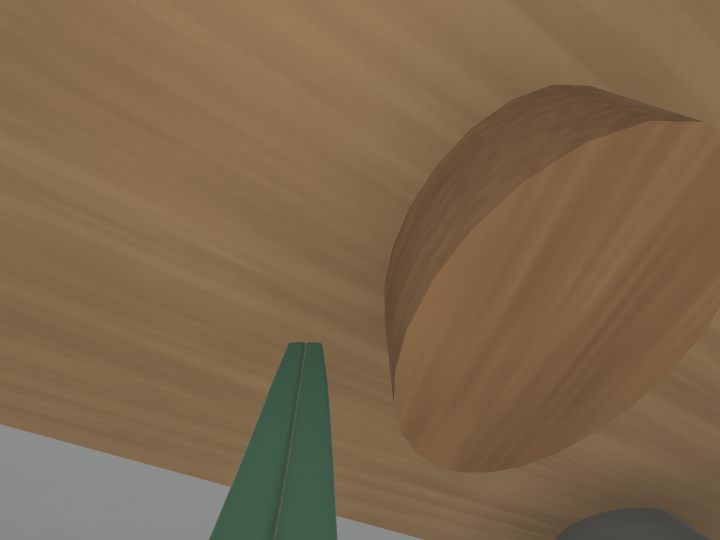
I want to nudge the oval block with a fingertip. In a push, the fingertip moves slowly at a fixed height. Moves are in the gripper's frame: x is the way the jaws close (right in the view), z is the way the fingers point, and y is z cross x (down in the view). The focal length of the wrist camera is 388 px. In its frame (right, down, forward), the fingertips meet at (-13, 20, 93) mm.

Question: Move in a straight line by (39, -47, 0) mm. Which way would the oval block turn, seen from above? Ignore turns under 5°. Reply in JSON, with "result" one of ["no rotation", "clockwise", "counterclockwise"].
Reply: {"result": "clockwise"}
